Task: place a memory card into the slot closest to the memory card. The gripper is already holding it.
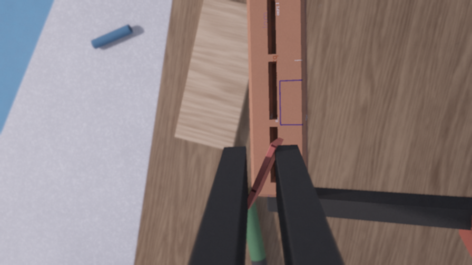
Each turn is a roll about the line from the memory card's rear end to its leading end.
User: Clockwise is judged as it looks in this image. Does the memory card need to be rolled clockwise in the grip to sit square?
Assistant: No

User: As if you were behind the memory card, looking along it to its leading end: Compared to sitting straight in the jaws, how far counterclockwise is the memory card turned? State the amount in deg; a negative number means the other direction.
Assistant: -25

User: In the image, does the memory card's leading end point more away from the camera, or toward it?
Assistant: Away
